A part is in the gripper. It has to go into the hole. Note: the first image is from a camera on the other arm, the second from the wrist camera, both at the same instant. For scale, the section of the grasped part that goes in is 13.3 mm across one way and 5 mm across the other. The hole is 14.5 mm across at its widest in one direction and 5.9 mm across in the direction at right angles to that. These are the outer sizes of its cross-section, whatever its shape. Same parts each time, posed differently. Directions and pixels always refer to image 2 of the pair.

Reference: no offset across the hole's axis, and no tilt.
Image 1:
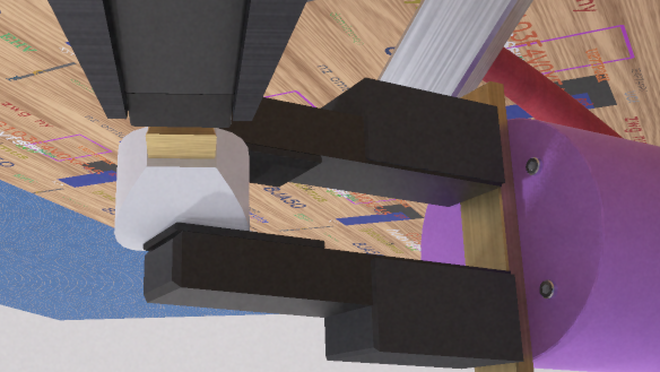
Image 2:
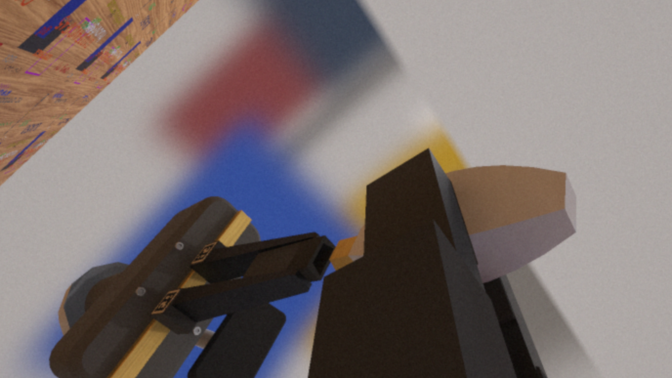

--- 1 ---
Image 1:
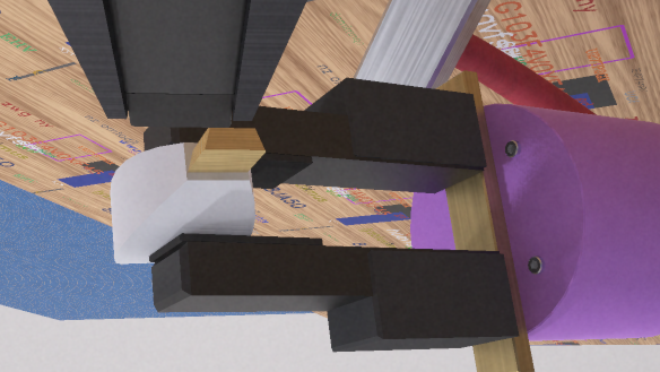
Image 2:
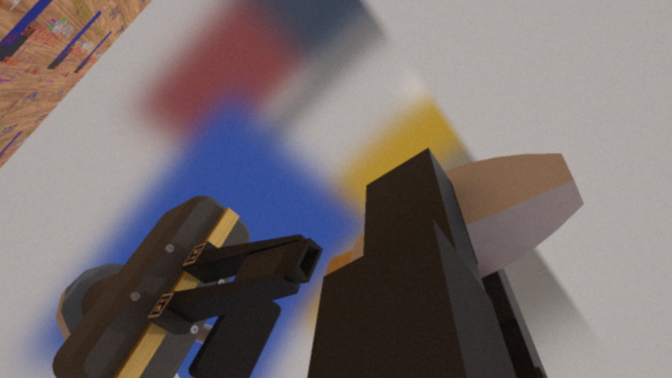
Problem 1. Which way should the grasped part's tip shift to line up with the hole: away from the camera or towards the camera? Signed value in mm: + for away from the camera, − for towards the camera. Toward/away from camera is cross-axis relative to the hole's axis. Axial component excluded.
+8.0

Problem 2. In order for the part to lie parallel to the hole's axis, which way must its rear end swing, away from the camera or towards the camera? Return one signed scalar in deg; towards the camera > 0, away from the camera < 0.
+11
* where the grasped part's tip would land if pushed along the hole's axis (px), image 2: (297, 279)

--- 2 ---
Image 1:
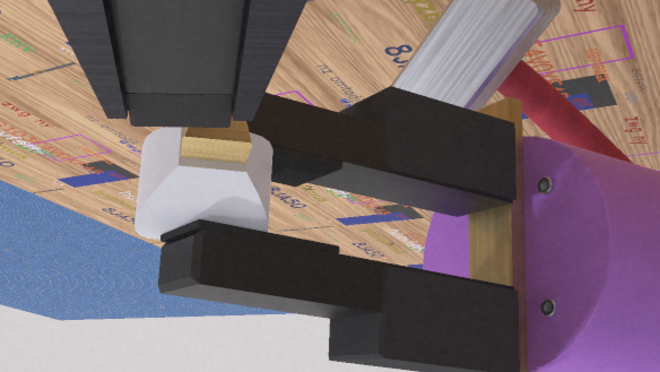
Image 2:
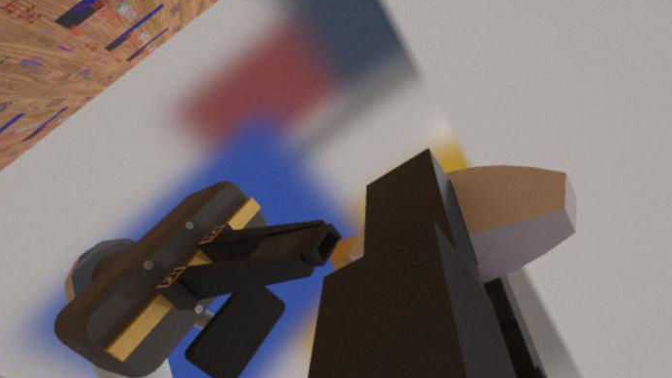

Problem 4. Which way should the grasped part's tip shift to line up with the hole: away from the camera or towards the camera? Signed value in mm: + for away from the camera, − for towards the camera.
+5.4

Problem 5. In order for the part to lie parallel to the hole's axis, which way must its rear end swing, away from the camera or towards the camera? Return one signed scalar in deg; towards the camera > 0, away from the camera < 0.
0
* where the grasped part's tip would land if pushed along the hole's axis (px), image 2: (319, 256)

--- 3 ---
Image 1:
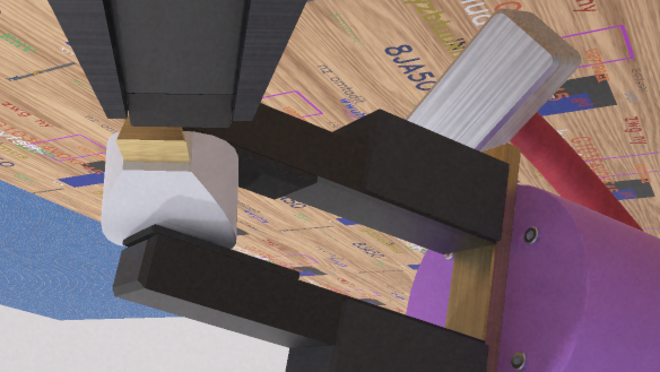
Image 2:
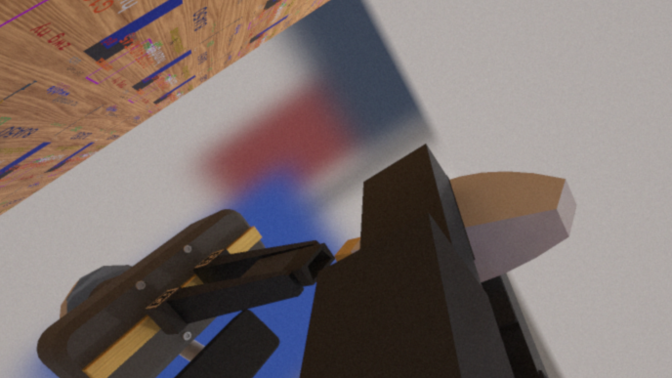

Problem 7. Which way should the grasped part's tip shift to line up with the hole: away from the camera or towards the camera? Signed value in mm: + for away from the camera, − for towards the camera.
-5.2

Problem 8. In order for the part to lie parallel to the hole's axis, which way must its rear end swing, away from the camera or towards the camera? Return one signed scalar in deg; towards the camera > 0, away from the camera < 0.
-4
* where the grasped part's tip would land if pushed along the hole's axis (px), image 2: (326, 256)
